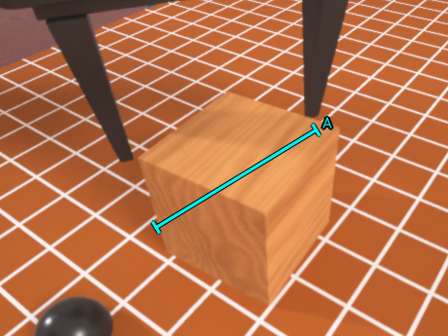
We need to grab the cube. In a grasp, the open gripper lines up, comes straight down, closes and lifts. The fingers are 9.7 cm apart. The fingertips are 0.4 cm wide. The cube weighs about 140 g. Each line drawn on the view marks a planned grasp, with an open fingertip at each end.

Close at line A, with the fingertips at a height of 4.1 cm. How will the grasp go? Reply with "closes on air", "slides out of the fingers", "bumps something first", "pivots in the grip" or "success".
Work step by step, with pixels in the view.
Open fingertips: (156, 227) and (316, 129)
Way in: clear.
The fingers overlap it by 2.0 cm from their tips.
Width at the pads: 6.4 cm
Once gripped, the pads press on it about 15° from head-on.
Weight: about 140 g
Center of mass: (247, 194), 0.3 cm horizontally from the middle of where it's gripped
The pads can hold that.
Answer: success
